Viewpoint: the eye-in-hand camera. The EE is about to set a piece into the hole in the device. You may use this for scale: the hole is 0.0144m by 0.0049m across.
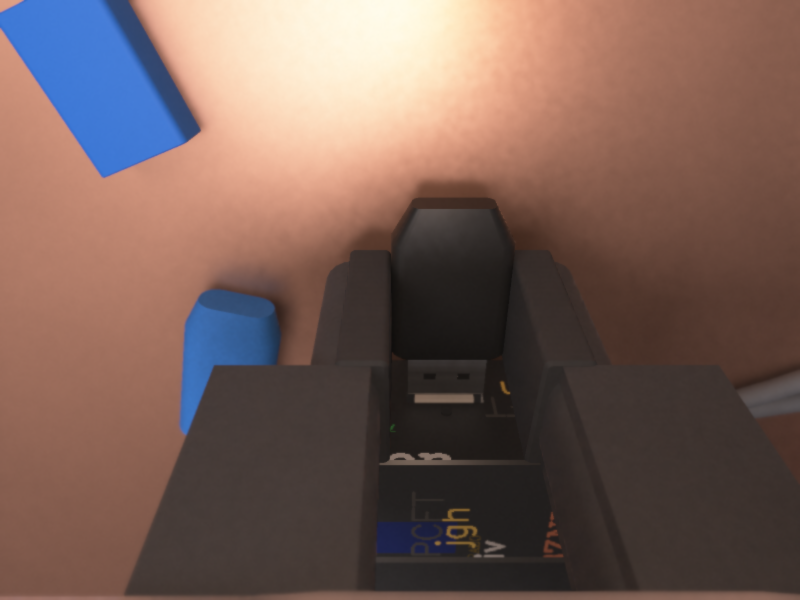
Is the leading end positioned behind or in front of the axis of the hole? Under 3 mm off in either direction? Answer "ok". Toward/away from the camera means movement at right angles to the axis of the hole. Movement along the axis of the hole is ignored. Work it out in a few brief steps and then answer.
Leading end at [444, 386], hole at [444, 393]
Gap along the axis ≈ 1.6 mm
Pushed straight in, it lands at [444, 393]
Its miss has a component of 0.3 px away from the viewer
Scale that way ≈ 3.4 px/mm
Offset = 0.3 / 3.4 = 0.1 mm
Answer: ok
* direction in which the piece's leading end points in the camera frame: [0.00, 0.86, 0.50]
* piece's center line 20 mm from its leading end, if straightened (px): [449, 295]
